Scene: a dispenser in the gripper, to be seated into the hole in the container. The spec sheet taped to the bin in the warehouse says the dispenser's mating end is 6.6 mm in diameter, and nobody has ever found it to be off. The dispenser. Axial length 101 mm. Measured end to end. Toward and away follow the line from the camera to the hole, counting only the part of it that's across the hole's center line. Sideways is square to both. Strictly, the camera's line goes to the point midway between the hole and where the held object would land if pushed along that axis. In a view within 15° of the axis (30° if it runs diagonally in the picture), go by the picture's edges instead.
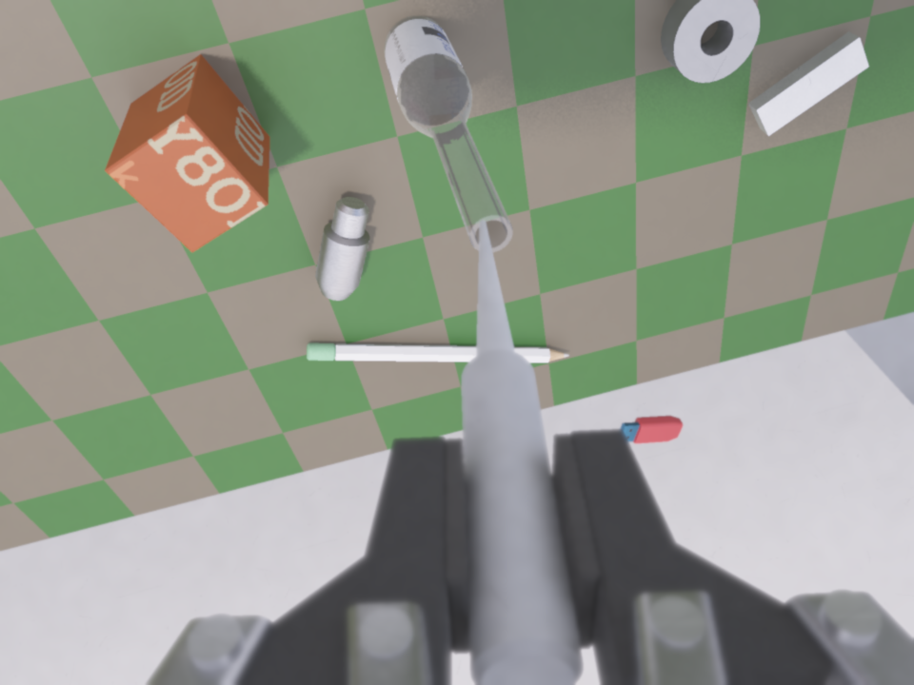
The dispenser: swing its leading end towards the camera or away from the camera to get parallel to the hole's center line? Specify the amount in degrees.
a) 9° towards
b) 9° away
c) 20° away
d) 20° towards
a

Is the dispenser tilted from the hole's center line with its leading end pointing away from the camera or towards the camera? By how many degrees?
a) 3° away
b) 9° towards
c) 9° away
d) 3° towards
c

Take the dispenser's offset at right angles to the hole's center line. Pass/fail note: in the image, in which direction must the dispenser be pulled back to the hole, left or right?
Right

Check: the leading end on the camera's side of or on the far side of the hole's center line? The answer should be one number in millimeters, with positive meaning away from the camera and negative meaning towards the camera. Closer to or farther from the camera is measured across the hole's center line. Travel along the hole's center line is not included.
-8.2

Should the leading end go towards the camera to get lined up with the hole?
No

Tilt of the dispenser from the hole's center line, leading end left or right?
Right

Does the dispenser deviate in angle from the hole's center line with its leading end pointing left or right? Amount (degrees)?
7° right
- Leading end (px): [482, 223]
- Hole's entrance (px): [491, 234]
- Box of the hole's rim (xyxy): [475, 220, 507, 248]
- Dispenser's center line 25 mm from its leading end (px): [488, 282]
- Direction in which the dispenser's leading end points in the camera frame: [-0.01, -0.58, 0.82]
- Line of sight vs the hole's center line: 35°
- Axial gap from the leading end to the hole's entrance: 6.5 mm
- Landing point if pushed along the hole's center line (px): [476, 207]
